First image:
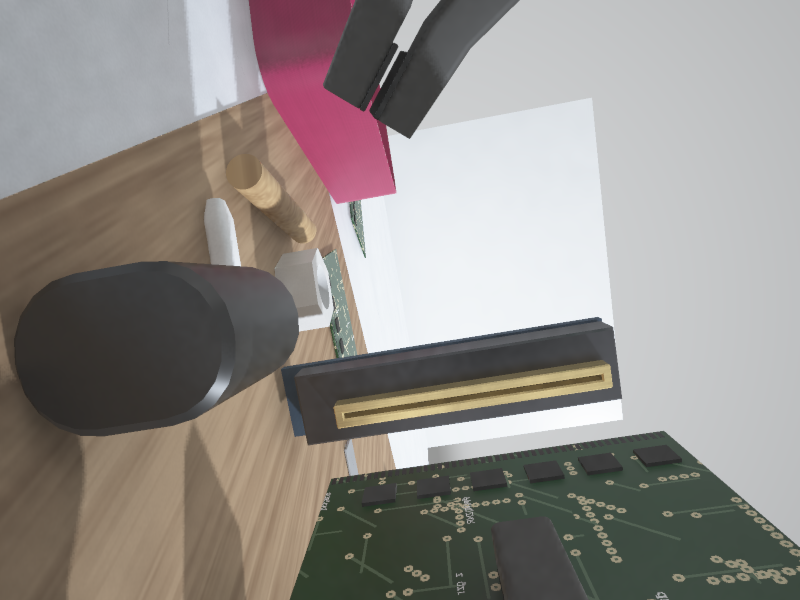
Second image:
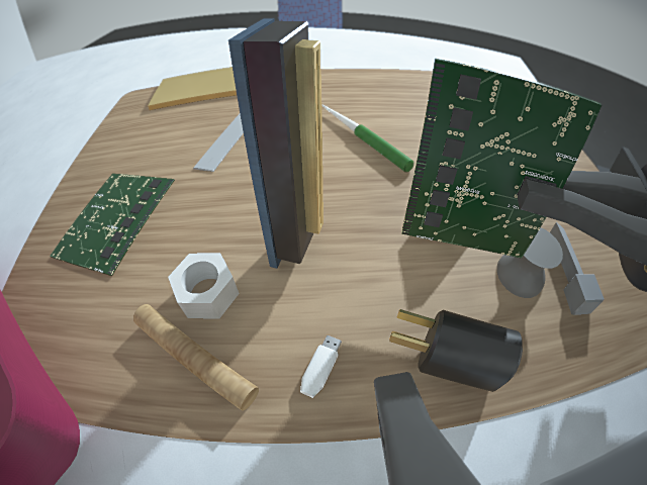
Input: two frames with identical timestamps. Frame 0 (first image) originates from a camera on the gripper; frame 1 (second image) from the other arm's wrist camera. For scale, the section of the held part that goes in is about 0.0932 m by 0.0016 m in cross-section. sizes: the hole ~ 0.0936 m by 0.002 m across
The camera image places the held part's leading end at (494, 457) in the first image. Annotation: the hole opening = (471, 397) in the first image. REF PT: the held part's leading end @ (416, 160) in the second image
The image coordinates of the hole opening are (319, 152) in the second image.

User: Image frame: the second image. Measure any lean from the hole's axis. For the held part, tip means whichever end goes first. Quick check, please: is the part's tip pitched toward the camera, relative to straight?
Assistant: Yes

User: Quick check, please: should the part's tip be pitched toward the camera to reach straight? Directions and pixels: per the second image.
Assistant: No

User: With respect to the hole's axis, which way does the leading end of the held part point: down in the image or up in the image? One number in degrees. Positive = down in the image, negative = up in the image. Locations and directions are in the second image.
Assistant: +1

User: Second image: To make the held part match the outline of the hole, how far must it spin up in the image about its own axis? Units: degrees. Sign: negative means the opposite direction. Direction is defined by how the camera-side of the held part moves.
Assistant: 0

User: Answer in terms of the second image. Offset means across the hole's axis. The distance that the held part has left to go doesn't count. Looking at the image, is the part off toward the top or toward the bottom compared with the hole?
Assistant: It's off toward the top of the image.

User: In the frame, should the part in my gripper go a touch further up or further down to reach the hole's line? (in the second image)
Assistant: down

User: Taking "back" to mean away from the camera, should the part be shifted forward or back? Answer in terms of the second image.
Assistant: forward

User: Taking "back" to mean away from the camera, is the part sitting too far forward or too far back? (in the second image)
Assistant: too far back
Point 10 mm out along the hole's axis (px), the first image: (473, 406)
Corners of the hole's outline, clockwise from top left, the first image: (348, 413), (596, 375), (597, 381), (349, 418)
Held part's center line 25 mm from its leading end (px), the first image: (509, 506)
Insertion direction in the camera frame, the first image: [0.05, -0.13, 0.99]
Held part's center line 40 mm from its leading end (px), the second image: (504, 179)
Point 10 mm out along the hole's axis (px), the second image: (341, 156)
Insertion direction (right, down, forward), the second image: [-0.95, -0.22, 0.22]
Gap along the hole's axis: 42.0 mm
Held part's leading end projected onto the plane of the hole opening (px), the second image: (322, 143)
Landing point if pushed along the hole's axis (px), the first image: (478, 408)
